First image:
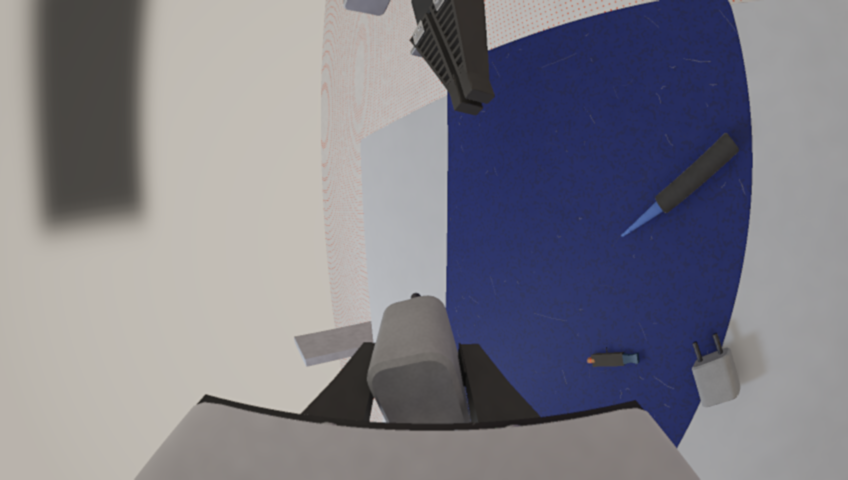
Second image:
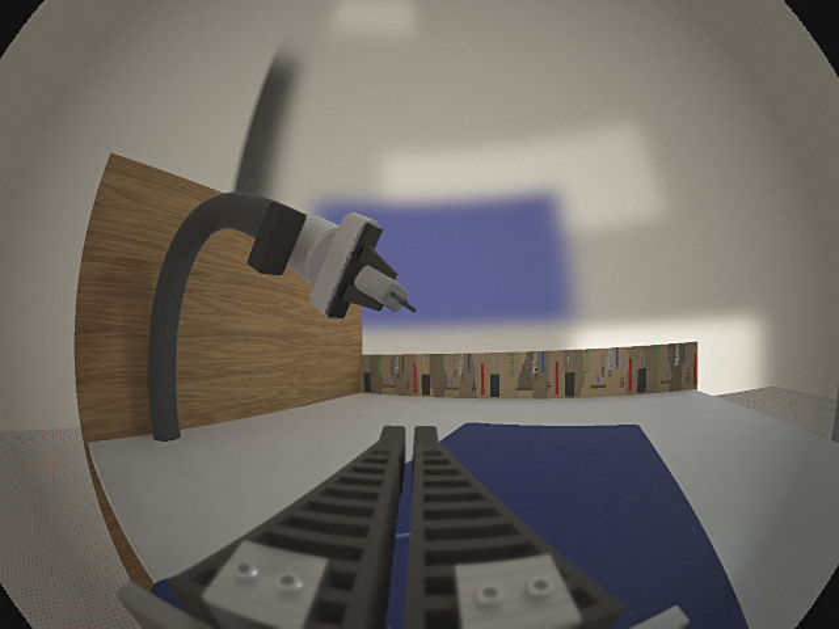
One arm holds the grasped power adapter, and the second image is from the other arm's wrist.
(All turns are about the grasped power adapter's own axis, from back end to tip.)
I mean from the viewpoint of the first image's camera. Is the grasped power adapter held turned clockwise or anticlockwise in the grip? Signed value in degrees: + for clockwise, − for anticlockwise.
-16
